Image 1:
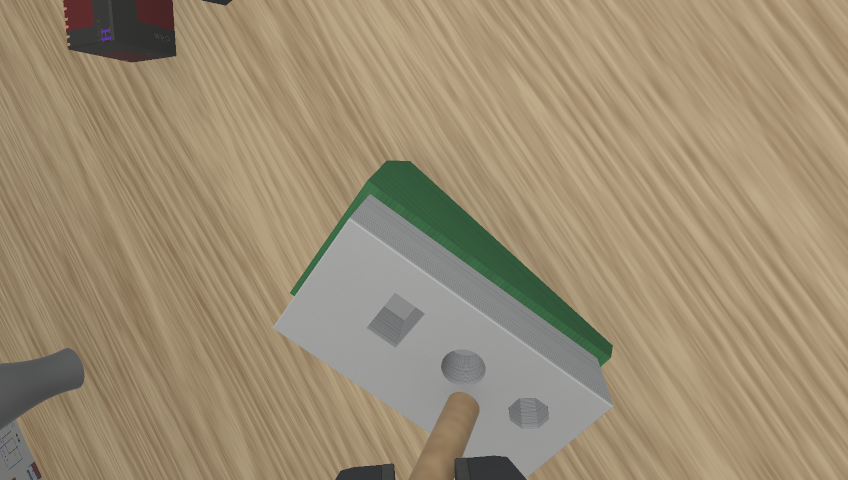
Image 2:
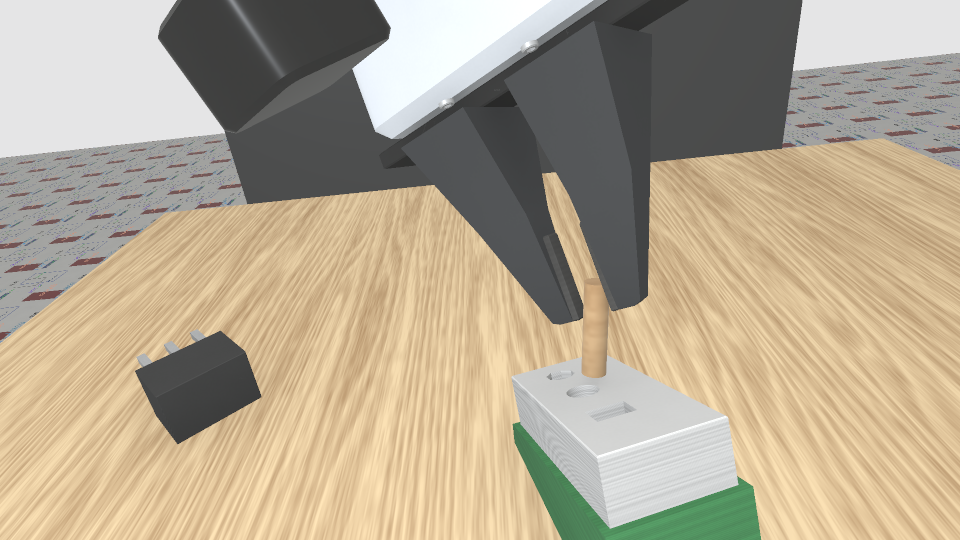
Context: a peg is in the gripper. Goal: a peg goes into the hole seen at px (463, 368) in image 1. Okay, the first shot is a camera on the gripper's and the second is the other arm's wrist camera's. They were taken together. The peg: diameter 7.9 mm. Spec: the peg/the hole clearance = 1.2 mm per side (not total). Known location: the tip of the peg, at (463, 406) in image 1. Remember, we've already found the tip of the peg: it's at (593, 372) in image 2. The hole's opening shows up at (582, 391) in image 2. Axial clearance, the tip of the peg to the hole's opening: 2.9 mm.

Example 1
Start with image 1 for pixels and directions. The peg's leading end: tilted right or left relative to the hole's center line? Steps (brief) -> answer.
Leading end at (463, 406)
20 mm back along its center line: (434, 473)
If it were straight, that would be at (457, 477)
The difference has a component of 23.7 px left
At about 5.16 px/mm, that's 23.7 / 5.16 = 4.6 mm
Its back end leans asin(4.6 / 20) = 13° that way, so its leading end points right
So: Right

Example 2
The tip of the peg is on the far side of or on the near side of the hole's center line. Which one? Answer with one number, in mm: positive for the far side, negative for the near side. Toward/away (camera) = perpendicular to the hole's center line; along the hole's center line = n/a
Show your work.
Image 1: leading end at (463, 406), hole at (463, 368)
Image 2: leading end at (593, 372), hole at (582, 391)
Let g be the gap along the axis, d the offset away from image 1's camera, and s the offset to the right in image 1
s ≈ 0.8 mm
In image 1 it looks 8.5 mm out along the axis: 0.6 g + 0.8 d = 8.5
In image 2 it looks 5.2 mm out along the axis: 0.94 g + 0.28 d + 0.21 s = 5.2
Solving: g = 2.8 mm, d = 8.5 mm
So: 8.5

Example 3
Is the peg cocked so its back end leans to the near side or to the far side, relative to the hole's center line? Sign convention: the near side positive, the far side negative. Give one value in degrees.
-1

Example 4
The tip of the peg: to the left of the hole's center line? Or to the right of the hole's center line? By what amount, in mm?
0.8 mm right
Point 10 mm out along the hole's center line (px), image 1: (460, 397)
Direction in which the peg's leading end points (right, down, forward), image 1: [0.36, -0.34, 0.87]
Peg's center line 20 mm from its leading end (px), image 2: (595, 314)
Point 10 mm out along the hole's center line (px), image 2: (577, 360)
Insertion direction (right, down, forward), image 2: [0.20, 0.97, 0.13]
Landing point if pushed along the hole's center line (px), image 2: (595, 381)
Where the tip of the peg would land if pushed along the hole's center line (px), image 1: (463, 397)

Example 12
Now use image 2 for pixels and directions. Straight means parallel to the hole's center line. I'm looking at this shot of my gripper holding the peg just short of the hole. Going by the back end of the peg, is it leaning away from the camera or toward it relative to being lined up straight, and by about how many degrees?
Toward the camera, 7°

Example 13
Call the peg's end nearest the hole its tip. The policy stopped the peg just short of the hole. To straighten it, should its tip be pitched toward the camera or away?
Its tip should be pitched toward the camera.

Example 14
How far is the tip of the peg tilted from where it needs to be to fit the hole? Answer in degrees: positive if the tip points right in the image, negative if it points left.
-11°

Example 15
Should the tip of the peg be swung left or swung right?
It should be swung right.
